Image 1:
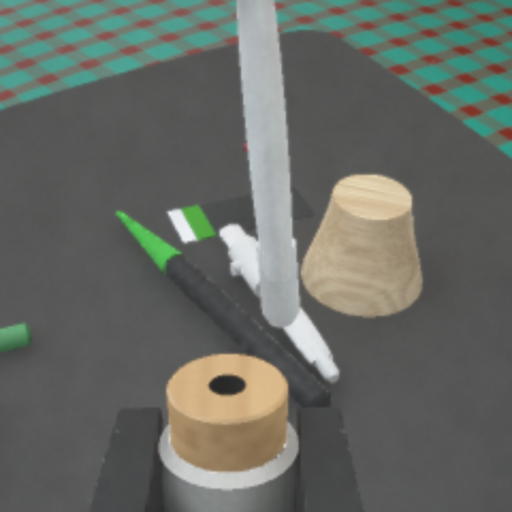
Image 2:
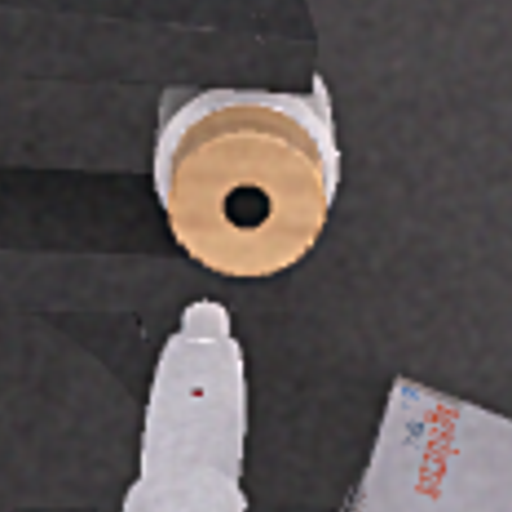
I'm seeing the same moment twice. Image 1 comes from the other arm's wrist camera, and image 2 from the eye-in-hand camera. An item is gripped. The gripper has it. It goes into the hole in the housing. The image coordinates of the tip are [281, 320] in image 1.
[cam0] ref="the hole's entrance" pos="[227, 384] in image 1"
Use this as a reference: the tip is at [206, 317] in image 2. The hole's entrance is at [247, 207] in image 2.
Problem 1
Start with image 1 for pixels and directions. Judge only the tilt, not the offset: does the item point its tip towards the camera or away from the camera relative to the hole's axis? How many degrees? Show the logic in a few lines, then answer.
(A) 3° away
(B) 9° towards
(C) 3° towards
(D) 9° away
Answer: If it were straight, the item would be seen about 60° from end-on
It's seen about 57° from end-on
Its back end leans 60 - 57 = 3° towards the camera, so its tip points away from the camera
=> A
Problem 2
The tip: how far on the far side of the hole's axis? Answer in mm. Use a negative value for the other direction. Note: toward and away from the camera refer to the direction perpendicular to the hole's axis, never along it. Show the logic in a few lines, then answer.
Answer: Image 1: tip at [281, 320], hole at [227, 384]
Image 2: tip at [206, 317], hole at [247, 207]
Let g be the gap along the axis, d the offset away from image 1's camera, and s the offset to the right in image 1
s ≈ 6.2 mm
In image 1 it looks 6.9 mm out along the axis: 0.82 g + 0.57 d - 0.02 s = 6.9
In image 2 it looks -3.8 mm across the axis (right is positive): 0.99 d - 0.11 s = -3.8
Solving: g = 10.8 mm, d = -3.1 mm
=> -3.1
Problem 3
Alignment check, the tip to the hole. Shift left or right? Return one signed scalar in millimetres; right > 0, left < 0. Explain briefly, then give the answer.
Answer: Tip at [281, 320], hole at [227, 384]
Gap along the axis ≈ 10.7 mm
Pushed straight in, it lands at [280, 400]
Its miss has a component of 53.0 px right
Scale that way ≈ 8.58 px/mm
Offset = 53.0 / 8.58 = 6.2 mm
=> -6.2
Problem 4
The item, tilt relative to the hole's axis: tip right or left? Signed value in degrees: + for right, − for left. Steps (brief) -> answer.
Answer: Tip at [281, 320]
30 mm back along its center line: [259, 52]
If it were straight, that would be at [286, 49]
The difference has a component of 26.7 px left
At about 10.84 px/mm, that's 26.7 / 10.84 = 2.5 mm
Its back end leans asin(2.5 / 30) = 5° that way, so its tip points right
=> 5
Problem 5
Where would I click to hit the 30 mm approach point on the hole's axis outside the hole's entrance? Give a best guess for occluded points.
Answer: [222, 143]
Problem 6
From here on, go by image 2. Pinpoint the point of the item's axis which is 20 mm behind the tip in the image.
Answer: [196, 414]
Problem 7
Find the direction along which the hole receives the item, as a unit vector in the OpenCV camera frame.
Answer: [0.00, -0.64, 0.77]
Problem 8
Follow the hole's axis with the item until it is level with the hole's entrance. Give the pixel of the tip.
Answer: [207, 265]
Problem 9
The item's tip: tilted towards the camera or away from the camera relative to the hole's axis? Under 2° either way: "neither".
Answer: away
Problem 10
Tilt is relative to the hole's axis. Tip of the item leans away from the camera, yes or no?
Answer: Yes
